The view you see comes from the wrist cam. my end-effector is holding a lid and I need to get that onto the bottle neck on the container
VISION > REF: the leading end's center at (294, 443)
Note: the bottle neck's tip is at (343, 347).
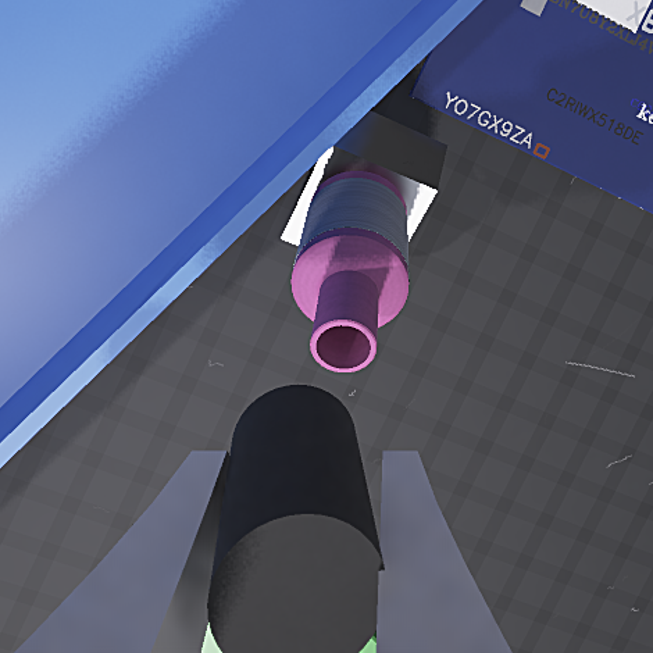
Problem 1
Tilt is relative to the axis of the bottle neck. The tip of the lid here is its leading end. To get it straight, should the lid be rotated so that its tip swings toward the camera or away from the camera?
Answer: Toward the camera
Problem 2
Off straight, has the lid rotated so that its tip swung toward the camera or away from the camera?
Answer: Away from the camera
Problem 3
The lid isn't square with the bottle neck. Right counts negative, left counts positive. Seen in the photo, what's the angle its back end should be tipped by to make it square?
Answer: 7°
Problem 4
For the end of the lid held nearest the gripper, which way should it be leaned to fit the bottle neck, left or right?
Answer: left
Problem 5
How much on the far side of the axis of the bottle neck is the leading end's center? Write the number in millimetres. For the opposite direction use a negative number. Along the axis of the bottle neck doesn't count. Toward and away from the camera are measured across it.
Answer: -7
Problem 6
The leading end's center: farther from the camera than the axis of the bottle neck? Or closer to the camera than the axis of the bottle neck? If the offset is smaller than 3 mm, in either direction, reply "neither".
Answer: Closer
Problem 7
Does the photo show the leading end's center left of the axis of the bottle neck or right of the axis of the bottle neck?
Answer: Left
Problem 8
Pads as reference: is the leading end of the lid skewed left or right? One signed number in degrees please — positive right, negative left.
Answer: -9
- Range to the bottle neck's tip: 13.0 cm
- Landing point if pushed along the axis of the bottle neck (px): (317, 311)
